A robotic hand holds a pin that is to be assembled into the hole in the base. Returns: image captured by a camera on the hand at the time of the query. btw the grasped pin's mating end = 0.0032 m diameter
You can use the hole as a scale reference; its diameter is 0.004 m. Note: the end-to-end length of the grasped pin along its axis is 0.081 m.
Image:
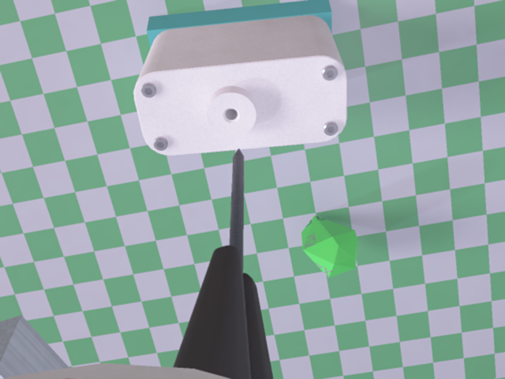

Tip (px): (238, 149)
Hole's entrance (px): (231, 115)
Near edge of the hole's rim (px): (231, 109)
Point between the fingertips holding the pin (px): (235, 268)
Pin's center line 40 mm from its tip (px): (236, 237)
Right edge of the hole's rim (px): (237, 115)
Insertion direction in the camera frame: [0.00, -0.58, 0.82]
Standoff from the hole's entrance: 18 mm
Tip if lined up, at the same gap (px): (229, 144)
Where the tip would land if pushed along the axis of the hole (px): (239, 120)

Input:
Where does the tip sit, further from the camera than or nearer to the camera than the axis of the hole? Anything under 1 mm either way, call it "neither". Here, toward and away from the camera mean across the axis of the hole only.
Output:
Further

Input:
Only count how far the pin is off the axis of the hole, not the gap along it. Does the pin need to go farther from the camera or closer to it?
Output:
Closer to the camera, by 2 mm.

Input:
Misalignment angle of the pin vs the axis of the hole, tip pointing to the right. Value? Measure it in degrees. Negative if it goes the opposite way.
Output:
0
